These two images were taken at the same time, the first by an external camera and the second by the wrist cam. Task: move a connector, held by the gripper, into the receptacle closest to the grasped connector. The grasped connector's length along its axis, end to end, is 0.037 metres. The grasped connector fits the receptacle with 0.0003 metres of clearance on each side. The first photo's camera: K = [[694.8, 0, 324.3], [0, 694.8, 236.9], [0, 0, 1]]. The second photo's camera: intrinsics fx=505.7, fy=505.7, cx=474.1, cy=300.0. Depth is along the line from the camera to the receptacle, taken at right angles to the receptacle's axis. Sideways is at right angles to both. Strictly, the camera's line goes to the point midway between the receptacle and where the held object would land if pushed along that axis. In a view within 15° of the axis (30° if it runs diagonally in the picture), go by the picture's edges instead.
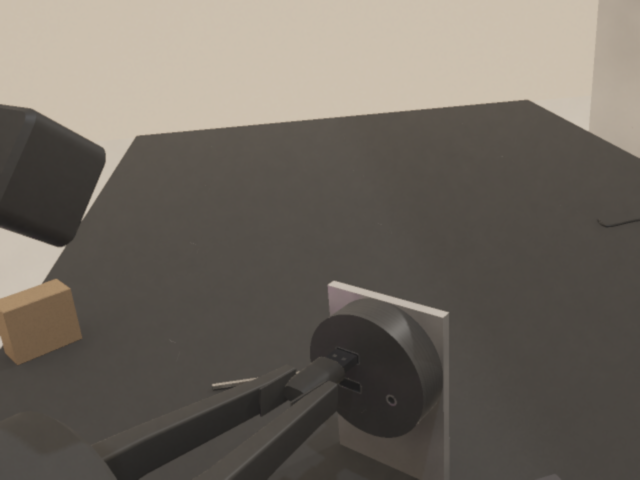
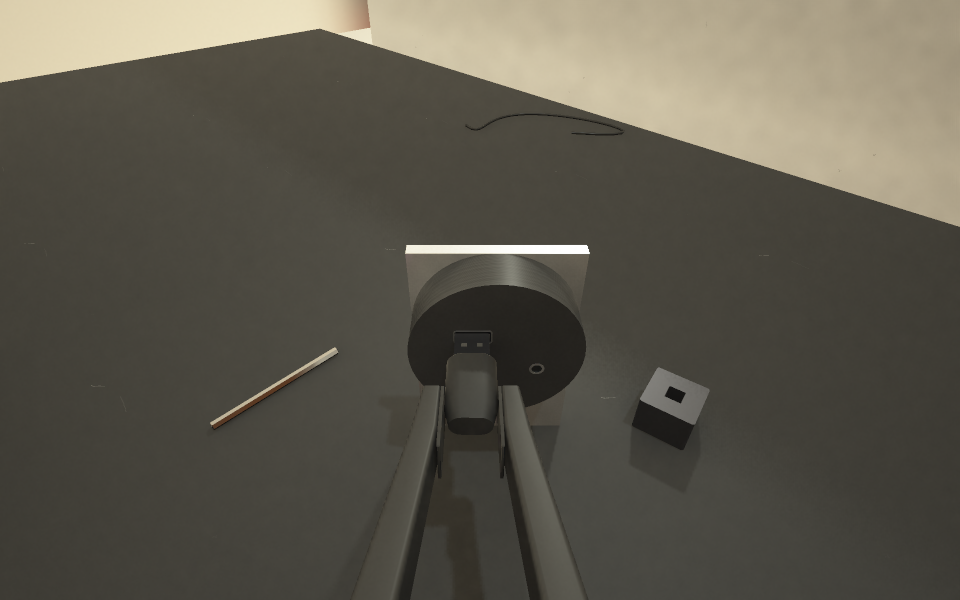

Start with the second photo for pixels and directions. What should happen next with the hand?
It's lined up and straight, so slide it straight in.
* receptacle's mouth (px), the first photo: [347, 355]
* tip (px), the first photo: [346, 355]
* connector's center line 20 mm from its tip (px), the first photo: [320, 376]
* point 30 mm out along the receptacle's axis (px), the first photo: [307, 387]
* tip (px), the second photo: [472, 337]
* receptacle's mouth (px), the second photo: [472, 337]
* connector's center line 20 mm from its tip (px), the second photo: [471, 381]
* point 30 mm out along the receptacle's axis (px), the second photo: [472, 405]
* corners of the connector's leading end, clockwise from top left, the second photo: [454, 333], [489, 333], [489, 342], [455, 342]
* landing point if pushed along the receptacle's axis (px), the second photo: [472, 337]
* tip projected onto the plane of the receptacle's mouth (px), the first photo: [347, 355]
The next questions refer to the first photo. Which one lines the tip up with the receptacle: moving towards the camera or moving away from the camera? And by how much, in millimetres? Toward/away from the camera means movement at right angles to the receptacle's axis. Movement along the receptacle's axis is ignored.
0.3 mm towards
